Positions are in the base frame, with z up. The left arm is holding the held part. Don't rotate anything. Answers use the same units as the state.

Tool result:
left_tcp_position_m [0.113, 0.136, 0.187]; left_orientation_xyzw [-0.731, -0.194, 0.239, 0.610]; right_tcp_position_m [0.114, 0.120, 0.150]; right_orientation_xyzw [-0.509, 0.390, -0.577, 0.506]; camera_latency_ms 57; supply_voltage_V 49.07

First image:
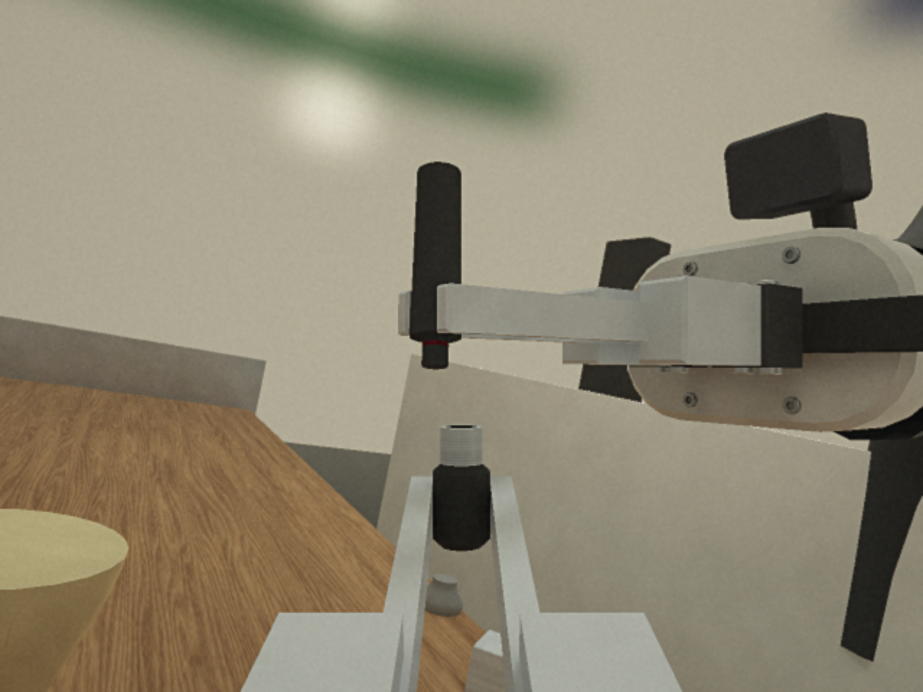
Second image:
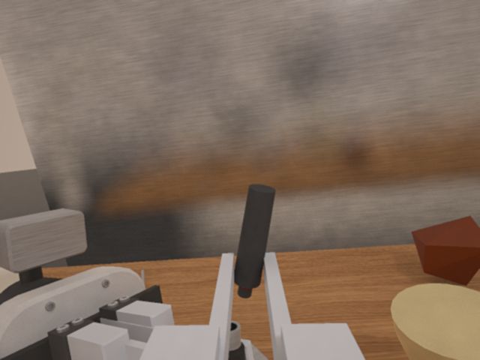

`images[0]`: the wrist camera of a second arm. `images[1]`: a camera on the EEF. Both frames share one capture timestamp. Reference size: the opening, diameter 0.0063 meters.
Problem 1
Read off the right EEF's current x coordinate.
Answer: 0.114 m
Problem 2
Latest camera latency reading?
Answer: 57 ms
